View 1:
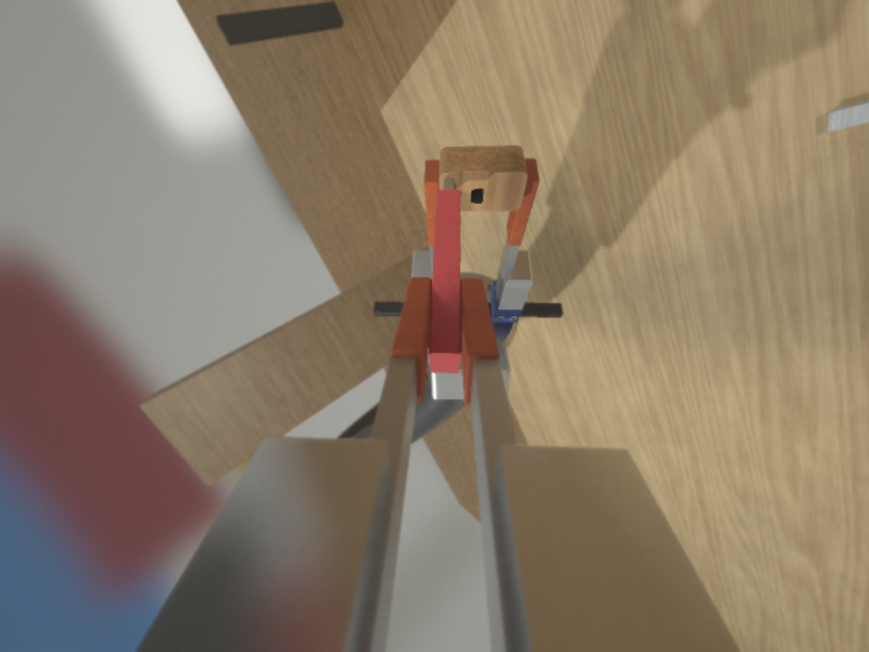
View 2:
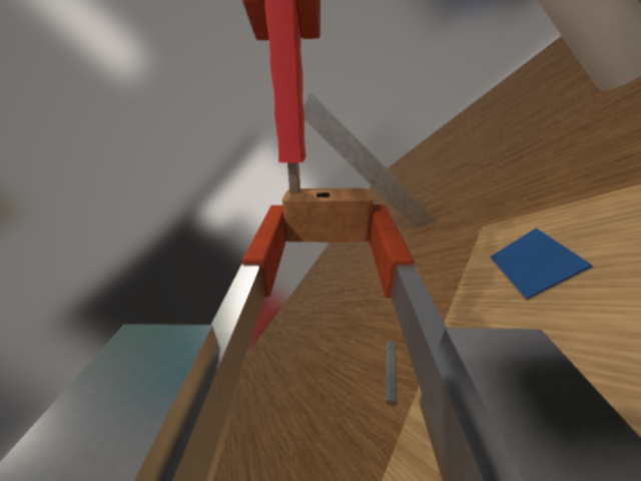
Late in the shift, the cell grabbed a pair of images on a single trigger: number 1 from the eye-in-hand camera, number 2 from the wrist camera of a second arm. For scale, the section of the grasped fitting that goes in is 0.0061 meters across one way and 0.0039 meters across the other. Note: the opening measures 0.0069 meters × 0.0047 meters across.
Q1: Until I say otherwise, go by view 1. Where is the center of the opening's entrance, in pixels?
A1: [477, 196]
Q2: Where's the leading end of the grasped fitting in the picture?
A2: [448, 184]
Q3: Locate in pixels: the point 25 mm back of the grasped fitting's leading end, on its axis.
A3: [447, 232]
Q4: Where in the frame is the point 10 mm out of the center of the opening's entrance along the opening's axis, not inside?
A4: [478, 214]
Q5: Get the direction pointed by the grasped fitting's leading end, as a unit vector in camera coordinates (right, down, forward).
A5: [0.04, -0.86, 0.51]
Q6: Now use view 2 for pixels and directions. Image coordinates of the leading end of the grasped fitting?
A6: [295, 191]
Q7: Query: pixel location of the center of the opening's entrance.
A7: [323, 195]
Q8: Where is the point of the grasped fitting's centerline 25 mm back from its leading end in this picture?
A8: [290, 119]
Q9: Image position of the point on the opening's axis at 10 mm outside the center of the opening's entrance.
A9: [322, 167]
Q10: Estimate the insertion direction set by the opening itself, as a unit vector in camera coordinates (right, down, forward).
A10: [0.01, 0.90, 0.44]
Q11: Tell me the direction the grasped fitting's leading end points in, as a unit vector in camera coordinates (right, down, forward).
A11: [0.02, 0.90, 0.44]
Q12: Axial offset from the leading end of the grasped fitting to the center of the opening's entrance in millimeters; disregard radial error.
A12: 0.2 mm
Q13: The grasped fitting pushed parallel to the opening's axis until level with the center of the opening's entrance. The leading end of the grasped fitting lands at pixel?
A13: [295, 191]
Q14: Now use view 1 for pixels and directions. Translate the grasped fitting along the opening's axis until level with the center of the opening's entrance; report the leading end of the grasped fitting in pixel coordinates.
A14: [448, 184]
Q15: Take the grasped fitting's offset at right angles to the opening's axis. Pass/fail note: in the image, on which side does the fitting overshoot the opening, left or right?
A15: Left
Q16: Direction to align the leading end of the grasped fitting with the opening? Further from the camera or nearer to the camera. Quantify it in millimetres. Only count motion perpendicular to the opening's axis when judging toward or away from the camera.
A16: 5.9 mm further
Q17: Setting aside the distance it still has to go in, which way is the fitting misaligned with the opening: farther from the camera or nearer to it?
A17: Nearer
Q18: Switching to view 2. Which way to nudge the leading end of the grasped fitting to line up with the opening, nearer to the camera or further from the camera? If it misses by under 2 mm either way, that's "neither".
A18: Nearer
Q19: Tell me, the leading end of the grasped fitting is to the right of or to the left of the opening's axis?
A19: Left
